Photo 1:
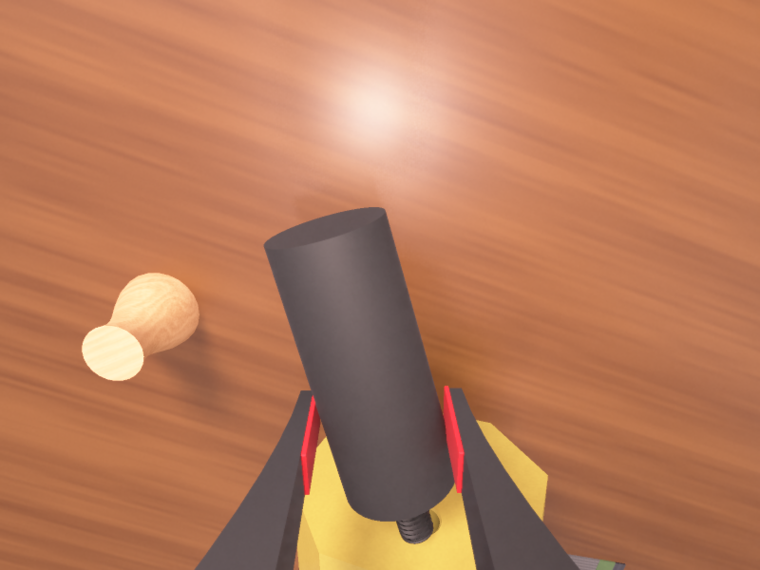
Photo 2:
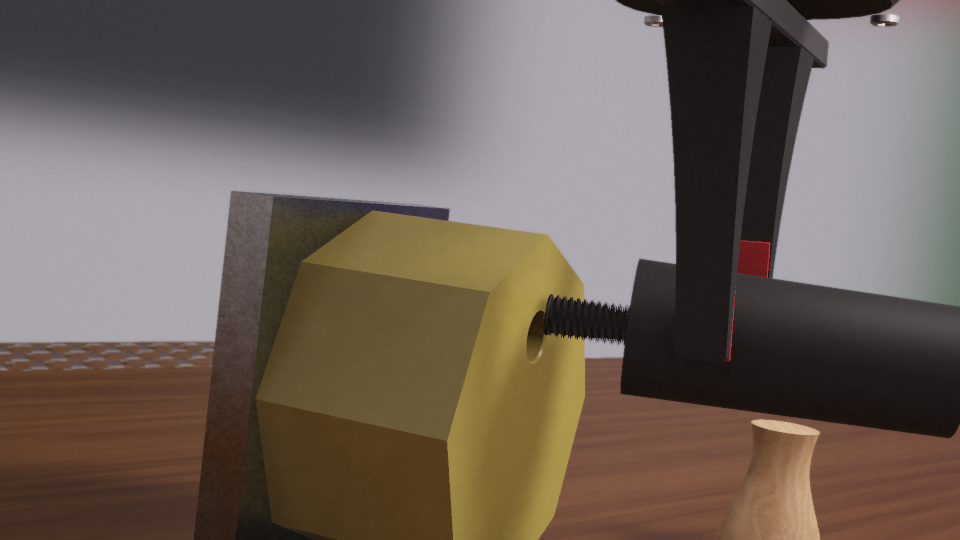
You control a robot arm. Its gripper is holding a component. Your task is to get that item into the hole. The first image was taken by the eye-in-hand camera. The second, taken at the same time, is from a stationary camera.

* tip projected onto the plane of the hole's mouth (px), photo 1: (417, 534)
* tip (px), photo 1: (417, 530)
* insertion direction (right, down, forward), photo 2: [-0.90, -0.14, 0.41]
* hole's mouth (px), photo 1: (420, 519)
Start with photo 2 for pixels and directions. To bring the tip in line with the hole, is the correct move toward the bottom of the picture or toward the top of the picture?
down
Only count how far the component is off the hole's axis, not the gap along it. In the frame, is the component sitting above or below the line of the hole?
Above
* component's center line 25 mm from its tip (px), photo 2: (682, 333)
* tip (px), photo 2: (547, 314)
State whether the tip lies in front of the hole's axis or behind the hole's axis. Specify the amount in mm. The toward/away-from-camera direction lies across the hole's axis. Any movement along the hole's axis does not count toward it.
1 mm behind
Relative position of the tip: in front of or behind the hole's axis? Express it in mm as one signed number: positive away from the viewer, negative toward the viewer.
1
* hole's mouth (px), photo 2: (536, 337)
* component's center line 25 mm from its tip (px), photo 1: (389, 440)
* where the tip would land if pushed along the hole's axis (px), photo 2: (542, 313)
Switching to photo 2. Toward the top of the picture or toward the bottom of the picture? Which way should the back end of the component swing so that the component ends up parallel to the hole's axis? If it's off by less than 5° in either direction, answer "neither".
neither
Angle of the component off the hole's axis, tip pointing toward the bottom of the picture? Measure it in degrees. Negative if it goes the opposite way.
1
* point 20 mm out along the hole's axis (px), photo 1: (420, 448)
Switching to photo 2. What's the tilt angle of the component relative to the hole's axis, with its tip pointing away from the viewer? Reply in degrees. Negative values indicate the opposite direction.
-14
